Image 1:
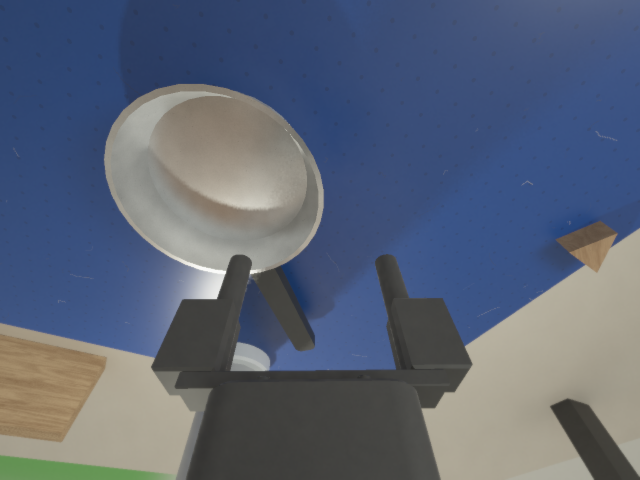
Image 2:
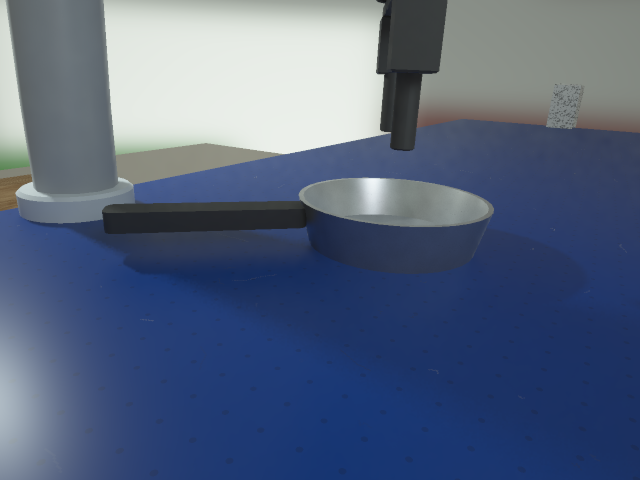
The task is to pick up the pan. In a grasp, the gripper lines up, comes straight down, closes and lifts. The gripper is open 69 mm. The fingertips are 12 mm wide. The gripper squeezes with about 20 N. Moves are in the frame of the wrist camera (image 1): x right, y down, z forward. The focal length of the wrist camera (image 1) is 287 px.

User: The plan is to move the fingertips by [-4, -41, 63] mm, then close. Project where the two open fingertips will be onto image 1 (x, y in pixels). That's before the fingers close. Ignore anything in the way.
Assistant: [266, 203] and [354, 203]

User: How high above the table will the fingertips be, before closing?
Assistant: 10 mm

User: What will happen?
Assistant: It swings in the fingers, since they grip too far from its center of mass.

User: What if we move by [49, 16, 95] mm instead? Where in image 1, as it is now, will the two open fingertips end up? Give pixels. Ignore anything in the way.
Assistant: [331, 271] and [408, 270]

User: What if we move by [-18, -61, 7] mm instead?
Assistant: [225, 156] and [342, 156]
